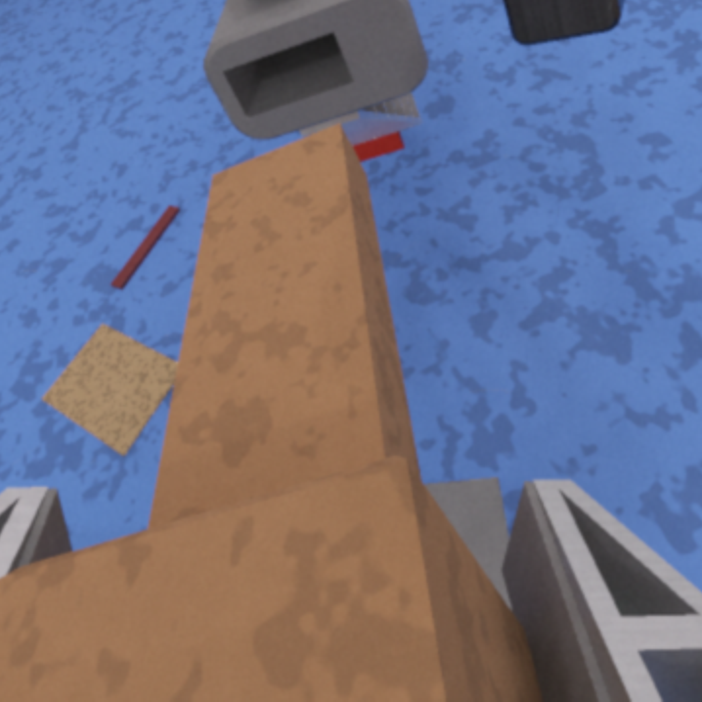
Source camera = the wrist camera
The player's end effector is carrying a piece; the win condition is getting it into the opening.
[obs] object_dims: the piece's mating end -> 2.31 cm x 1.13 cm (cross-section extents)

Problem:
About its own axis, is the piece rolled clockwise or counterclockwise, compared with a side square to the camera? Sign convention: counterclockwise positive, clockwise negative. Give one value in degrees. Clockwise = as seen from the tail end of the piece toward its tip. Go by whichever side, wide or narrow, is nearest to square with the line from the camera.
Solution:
25.9
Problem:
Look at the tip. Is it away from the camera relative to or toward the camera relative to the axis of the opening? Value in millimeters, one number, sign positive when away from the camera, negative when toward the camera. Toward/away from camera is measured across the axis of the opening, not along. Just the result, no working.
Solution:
5.2
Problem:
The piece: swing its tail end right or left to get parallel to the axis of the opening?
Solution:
Left
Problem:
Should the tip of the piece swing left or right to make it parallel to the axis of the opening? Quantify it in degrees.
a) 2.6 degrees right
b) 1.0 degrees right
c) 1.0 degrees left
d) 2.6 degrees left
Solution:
a
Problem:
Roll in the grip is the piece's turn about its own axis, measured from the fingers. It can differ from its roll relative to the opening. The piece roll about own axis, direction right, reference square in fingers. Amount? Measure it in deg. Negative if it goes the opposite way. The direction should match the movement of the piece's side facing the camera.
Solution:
-26.0
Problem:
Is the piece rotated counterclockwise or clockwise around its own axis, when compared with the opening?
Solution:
Counterclockwise
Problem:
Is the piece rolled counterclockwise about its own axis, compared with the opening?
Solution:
Yes
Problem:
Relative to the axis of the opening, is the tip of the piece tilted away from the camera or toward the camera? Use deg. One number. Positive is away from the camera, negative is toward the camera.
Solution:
0.9
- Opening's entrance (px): (288, 76)
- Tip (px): (290, 174)
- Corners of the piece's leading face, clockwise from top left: (212, 174), (340, 122), (366, 174), (244, 221)
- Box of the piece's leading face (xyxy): [212, 122, 366, 221]
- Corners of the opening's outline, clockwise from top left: (222, 71), (333, 31), (354, 82), (247, 118)
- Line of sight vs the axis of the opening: 27.7 degrees
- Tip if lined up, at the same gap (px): (280, 147)
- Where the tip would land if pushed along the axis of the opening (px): (296, 100)
